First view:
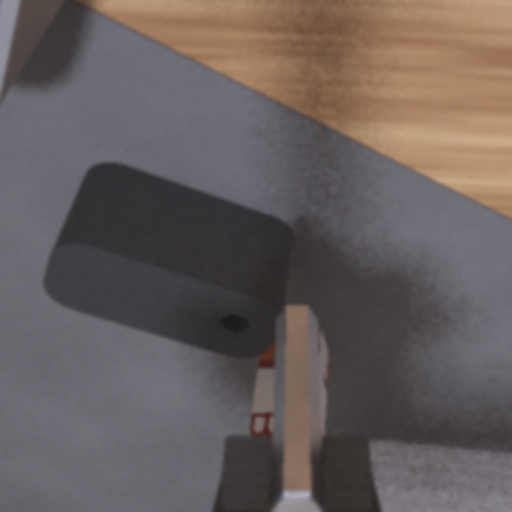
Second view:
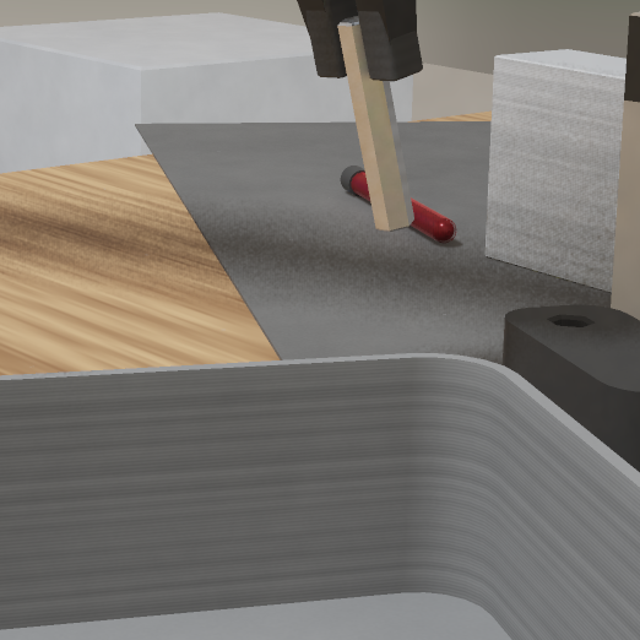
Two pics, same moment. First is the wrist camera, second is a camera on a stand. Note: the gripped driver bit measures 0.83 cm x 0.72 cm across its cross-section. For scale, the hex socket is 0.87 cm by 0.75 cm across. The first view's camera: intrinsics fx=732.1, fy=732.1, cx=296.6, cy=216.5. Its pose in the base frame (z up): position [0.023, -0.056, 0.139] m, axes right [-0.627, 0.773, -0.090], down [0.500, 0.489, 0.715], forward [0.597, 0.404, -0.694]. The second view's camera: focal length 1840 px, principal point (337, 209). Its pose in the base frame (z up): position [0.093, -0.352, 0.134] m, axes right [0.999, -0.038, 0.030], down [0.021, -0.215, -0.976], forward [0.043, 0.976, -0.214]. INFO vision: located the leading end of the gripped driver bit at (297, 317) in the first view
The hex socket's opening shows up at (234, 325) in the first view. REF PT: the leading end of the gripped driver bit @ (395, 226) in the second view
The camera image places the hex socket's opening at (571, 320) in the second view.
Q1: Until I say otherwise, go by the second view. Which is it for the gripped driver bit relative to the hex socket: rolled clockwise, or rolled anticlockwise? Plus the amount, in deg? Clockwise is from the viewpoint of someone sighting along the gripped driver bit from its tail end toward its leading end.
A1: 23° anticlockwise
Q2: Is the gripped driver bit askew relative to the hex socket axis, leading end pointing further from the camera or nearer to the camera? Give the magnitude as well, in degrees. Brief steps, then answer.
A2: If it were straight, the gripped driver bit would be seen about 77° from end-on
It's seen about 73° from end-on
Its tail end leans 77 - 73 = 4° nearer to the camera, so its leading end points further from the camera
=> 4° further
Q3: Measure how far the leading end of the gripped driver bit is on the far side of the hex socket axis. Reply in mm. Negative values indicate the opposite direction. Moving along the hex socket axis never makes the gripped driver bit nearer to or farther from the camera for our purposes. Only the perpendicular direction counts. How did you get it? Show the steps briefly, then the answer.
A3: The second view: leading end at (395, 226), hex socket at (571, 320)
The first view: leading end at (297, 317), hex socket at (234, 325)
Let g be the gap along the axis, d the offset away from the second view's camera, and s the offset to the right in the second view
s ≈ -37.3 mm
In the second view it looks 16.9 mm out along the axis: 0.96 g + 0.27 d + 0.01 s = 16.9
In the first view it looks 12.1 mm across the axis (right is positive): 0.8 d - 0.6 s = 12.1
Solving: g = 21.6 mm, d = -12.8 mm
=> -12.8
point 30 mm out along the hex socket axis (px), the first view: (215, 432)
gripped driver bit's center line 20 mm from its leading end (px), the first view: (297, 392)
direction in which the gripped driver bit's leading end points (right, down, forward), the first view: [0.00, -0.56, 0.83]
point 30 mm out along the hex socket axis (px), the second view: (579, 182)
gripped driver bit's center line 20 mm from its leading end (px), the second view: (378, 132)
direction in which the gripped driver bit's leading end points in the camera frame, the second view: [0.18, 0.94, 0.28]
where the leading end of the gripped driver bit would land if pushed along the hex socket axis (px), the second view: (391, 327)
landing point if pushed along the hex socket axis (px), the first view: (305, 239)
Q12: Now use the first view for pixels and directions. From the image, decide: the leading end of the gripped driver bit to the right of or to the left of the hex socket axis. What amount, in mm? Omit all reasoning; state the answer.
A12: 13.8 mm right
